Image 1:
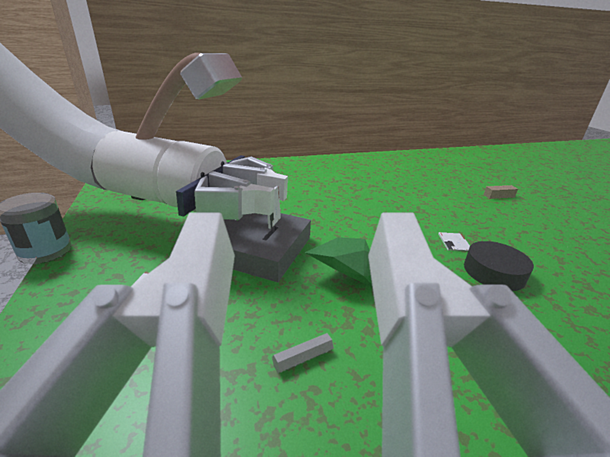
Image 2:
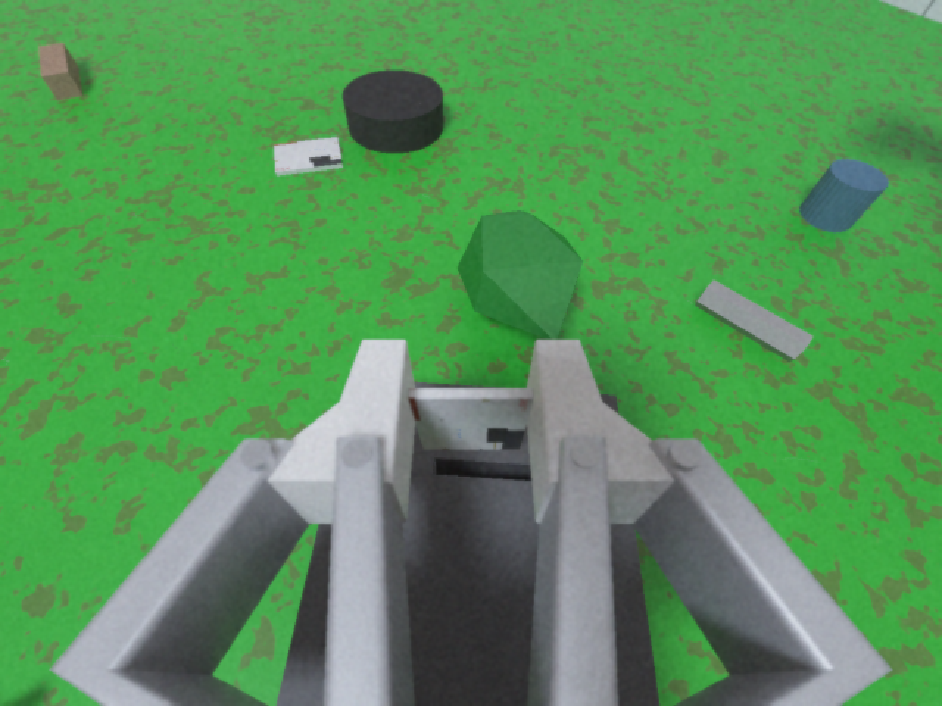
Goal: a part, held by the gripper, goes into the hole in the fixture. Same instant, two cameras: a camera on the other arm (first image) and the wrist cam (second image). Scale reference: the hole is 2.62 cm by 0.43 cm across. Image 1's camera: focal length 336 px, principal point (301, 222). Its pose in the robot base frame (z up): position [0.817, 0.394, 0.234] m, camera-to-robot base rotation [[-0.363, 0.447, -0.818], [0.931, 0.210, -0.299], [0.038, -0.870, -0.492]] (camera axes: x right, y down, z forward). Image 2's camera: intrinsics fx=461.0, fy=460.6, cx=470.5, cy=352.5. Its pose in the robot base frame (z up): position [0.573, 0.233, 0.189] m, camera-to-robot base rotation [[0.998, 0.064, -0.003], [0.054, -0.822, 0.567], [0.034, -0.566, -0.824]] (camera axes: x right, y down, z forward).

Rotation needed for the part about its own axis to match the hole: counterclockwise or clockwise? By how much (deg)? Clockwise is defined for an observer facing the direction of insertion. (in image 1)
3° clockwise
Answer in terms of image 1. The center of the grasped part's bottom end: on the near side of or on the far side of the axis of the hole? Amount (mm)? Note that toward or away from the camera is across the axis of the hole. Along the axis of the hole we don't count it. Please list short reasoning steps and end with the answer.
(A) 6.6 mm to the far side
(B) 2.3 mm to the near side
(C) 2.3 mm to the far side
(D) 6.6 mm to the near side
Image 1: bottom at (274, 223), hole at (270, 232)
Image 2: bottom at (471, 445), hole at (484, 469)
Let g be the gap along the axis, d the offset away from image 1's camera, and s the offset to the right in image 1
s ≈ 4.0 mm
In image 1 it looks 8.9 mm out along the axis: 0.85 g + 0.52 d = 8.9
In image 2 it looks -4.1 mm across the axis (right is positive): -0.84 d - 0.54 s = -4.1
Solving: g = 9.1 mm, d = 2.3 mm
Answer: C
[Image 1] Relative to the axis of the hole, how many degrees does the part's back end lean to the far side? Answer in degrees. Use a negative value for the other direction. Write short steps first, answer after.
Bottom at (274, 223)
10 mm back along its center line: (274, 213)
If it were straight, that would be at (274, 213)
The difference has a component of 0.4 px to the far side
At about 0.52 px/mm, that's 0.4 / 0.52 = 0.8 mm
Its back end leans asin(0.8 / 10) = 5° that way, so its bottom points to the near side
Answer: 5
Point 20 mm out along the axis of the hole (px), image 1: (270, 213)
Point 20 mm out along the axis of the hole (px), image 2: (489, 438)
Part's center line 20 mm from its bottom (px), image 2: (471, 416)
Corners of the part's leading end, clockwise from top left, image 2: (424, 441), (519, 441), (519, 449), (423, 449)
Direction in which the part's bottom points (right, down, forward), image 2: [0.01, 0.49, 0.87]
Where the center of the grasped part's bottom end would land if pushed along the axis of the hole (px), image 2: (470, 459)
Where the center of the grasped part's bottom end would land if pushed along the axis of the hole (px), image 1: (274, 231)
